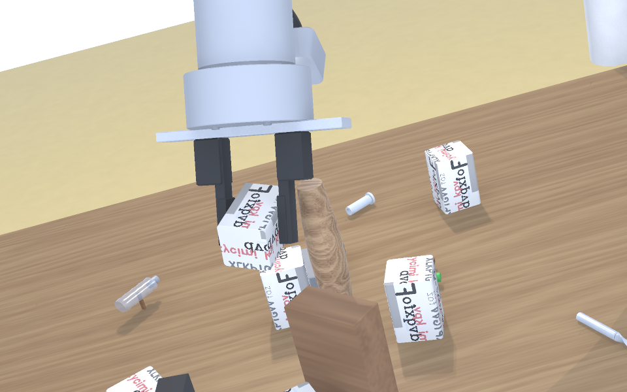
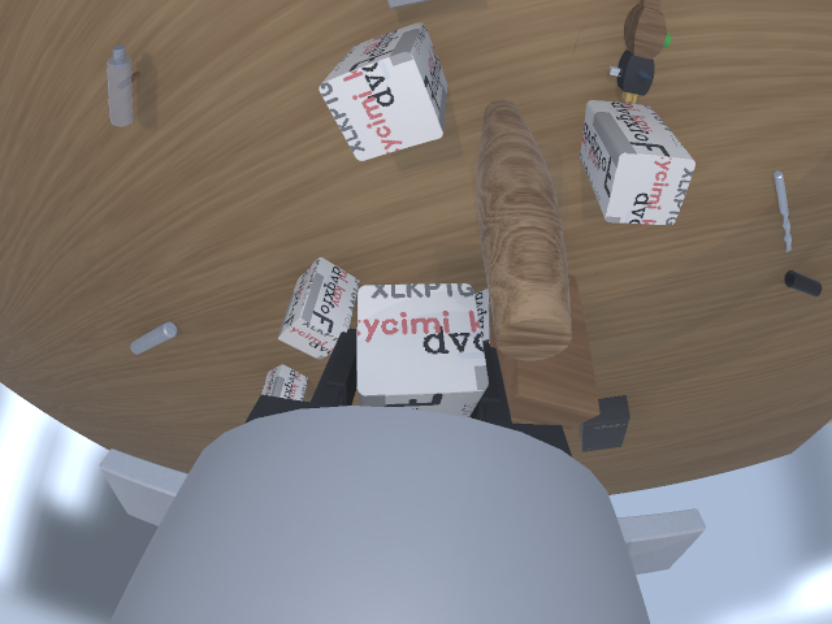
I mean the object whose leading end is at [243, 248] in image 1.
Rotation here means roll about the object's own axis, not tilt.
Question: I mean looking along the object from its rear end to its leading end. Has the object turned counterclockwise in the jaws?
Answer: Yes
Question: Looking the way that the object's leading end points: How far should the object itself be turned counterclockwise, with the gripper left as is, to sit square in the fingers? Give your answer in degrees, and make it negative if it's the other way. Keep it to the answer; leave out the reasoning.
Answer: -9
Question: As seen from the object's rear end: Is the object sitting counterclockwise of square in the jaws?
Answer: Yes
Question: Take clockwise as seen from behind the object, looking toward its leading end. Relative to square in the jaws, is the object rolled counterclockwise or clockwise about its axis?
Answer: Counterclockwise
